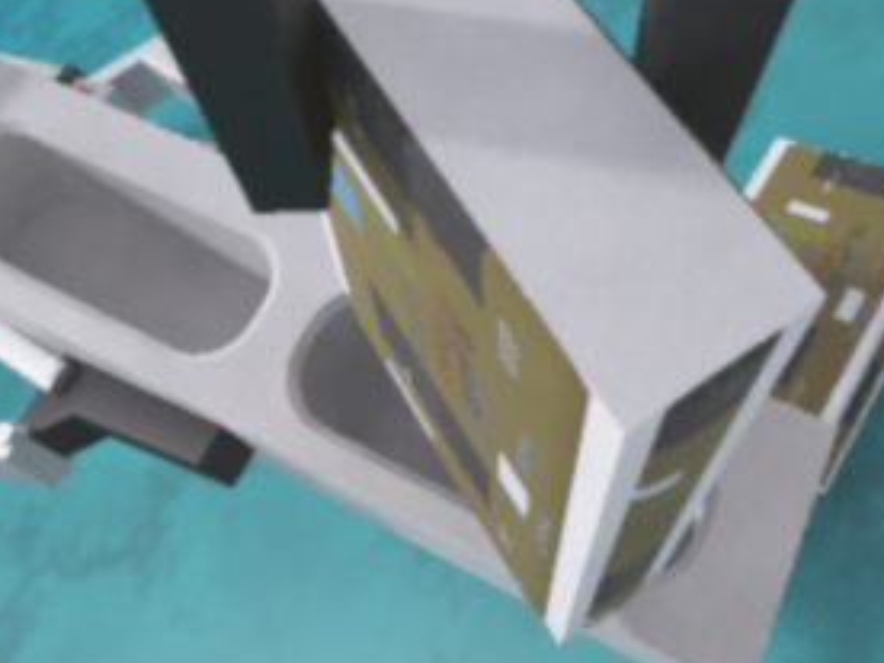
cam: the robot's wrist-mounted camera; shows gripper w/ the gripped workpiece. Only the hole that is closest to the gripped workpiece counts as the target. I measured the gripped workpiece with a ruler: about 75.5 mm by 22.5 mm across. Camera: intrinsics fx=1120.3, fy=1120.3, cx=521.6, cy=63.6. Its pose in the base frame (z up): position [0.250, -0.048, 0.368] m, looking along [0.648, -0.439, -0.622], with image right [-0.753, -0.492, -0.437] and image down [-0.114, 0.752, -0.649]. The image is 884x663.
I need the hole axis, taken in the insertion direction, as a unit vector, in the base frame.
[0.43, 0.00, -0.90]
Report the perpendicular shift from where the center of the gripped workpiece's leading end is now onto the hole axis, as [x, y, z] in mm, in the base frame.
[0.0, 0.1, 0.0]
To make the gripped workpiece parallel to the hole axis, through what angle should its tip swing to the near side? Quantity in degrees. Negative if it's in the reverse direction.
0
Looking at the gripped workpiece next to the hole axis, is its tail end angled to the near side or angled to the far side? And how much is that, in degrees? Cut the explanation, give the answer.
0 degrees
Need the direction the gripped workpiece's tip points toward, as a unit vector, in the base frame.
[0.48, 0.07, -0.87]
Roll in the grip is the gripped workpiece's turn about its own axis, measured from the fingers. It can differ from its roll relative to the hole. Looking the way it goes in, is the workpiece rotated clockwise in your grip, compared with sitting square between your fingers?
No
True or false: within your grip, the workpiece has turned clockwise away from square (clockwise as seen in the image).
False
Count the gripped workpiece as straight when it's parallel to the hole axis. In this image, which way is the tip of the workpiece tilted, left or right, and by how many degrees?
Left, 5 degrees
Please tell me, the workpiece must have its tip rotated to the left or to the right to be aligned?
To the right.
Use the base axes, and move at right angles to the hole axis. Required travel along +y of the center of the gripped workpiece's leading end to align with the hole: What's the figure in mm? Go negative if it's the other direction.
0.1
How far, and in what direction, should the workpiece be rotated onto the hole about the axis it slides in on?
31 degrees counterclockwise
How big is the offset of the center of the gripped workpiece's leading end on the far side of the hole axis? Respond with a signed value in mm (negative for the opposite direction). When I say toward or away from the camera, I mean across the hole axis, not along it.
0.0
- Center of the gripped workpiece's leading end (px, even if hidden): [491, 417]
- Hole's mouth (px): [493, 425]
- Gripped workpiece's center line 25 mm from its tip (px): [489, 370]
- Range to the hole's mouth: 21.6 cm
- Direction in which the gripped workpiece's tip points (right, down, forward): [-0.01, 0.57, 0.82]
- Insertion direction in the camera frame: [0.07, 0.54, 0.84]
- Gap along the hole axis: 5.3 mm
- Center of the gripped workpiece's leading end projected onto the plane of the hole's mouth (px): [493, 425]
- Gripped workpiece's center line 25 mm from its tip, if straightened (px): [477, 375]
